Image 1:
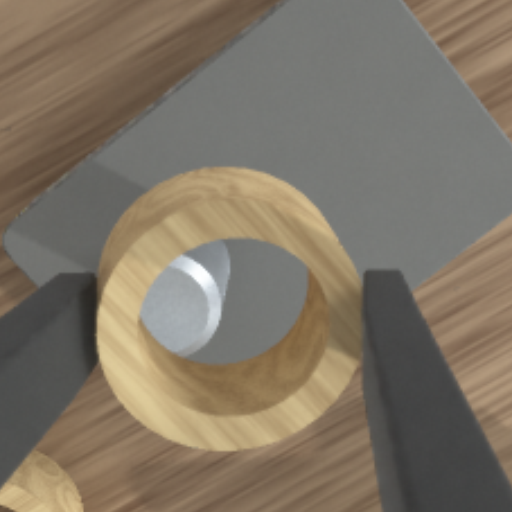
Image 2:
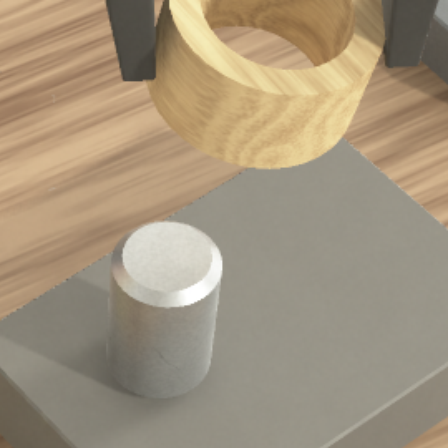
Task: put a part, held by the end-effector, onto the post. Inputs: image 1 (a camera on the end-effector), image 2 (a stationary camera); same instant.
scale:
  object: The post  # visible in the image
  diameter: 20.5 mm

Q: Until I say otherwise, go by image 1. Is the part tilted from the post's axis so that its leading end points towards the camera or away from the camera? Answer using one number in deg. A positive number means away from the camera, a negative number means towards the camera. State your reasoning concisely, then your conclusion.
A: Leading end at (222, 284)
10 mm back along its center line: (229, 306)
If it were straight, that would be at (218, 303)
The difference has a component of 0.2 px away from the camera
At about 6.57 px/mm, that's 0.2 / 6.57 = 0.0 mm
Its rear end leans asin(0.0 / 10) = 0° that way
Answer: 0
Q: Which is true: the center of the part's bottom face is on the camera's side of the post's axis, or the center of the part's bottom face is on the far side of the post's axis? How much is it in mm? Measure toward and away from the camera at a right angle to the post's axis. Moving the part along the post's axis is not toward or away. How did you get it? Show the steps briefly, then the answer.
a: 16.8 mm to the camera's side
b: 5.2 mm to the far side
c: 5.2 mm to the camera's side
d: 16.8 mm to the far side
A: Image 1: leading end at (222, 284), post at (162, 310)
Image 2: leading end at (249, 84), post at (167, 256)
Let g be the gap along the axis, d the offset away from image 1's camera, and s the offset to the right in image 1
s ≈ 8.1 mm
In image 1 it looks -6.7 mm out along the axis: 0.32 g + 0.95 d - 0.05 s = -6.7
In image 2 it looks 30.6 mm out along the axis: 0.64 g - 0.75 d - 0.17 s = 30.6
Solving: g = 30.3 mm, d = -16.8 mm
Answer: a
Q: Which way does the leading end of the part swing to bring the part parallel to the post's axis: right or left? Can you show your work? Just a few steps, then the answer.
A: Leading end at (222, 284)
10 mm back along its center line: (229, 306)
If it were straight, that would be at (218, 303)
The difference has a component of 11.3 px right
At about 6.93 px/mm, that's 11.3 / 6.93 = 1.6 mm
Its rear end leans asin(1.6 / 10) = 9° that way, so its leading end points left
Answer: Right
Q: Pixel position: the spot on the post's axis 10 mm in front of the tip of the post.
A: (156, 327)
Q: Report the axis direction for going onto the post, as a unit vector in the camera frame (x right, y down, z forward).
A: [-0.09, -0.24, 0.97]
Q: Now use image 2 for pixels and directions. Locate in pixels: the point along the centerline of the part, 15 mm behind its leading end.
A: (272, 24)
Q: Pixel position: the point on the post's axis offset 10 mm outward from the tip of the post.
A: (170, 220)
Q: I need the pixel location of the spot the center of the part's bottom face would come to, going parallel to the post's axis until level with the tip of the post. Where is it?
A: (235, 201)
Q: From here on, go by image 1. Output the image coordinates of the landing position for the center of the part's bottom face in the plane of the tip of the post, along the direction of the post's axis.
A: (233, 236)
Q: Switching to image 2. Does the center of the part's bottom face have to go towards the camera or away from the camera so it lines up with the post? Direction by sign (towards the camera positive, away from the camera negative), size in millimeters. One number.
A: 14.9
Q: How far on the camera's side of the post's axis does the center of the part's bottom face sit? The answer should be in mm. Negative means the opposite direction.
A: -14.9
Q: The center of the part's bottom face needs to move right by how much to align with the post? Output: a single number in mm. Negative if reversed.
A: -11.3
